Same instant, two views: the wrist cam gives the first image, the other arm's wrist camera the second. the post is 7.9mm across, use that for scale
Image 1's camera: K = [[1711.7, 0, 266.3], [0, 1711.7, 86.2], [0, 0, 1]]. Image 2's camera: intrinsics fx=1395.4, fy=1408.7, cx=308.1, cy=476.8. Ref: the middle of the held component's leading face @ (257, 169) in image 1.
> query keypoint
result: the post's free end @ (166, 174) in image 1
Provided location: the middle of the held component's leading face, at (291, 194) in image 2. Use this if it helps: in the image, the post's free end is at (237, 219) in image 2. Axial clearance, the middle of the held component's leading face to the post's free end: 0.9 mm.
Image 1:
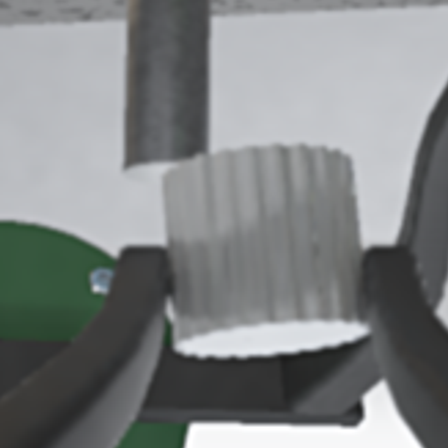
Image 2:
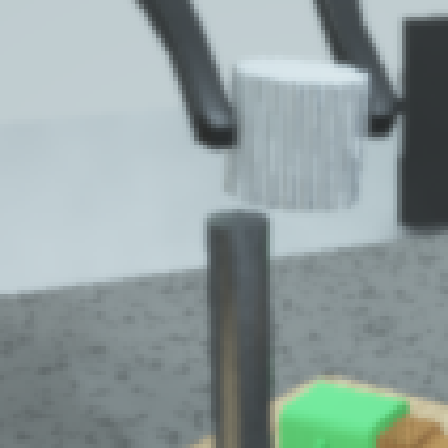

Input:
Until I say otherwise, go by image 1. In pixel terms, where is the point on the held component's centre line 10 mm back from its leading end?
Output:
(267, 282)
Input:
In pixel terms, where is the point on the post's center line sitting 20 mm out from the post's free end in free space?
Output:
(162, 397)
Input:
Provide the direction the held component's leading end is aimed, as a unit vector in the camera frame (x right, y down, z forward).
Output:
[-0.09, -0.95, 0.29]
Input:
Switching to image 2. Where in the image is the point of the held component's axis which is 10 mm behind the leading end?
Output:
(297, 112)
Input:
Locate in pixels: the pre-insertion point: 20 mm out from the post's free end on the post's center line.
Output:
(232, 45)
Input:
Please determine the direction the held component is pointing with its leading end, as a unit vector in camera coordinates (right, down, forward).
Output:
[-0.09, 0.90, 0.42]
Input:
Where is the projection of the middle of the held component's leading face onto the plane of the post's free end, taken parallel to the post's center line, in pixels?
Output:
(291, 201)
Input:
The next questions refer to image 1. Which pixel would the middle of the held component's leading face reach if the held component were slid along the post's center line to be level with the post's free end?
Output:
(257, 159)
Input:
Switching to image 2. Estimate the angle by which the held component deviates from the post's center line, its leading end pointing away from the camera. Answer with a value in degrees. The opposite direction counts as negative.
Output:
-1
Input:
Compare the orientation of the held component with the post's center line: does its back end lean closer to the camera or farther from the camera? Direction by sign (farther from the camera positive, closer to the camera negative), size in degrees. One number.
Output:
+1
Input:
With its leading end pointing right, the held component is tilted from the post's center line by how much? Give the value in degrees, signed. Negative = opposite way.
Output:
-5
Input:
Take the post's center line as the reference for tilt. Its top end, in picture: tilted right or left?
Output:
right
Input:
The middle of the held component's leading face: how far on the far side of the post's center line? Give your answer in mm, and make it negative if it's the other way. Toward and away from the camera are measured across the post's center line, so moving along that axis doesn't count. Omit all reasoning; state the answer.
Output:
+7.3
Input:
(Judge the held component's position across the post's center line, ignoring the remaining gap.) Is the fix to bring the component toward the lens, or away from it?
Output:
Toward the lens, 7.3 mm.
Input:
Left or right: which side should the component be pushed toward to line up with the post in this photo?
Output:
left
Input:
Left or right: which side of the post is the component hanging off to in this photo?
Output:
right
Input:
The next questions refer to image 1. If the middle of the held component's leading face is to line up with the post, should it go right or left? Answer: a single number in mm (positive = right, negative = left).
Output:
-8.1
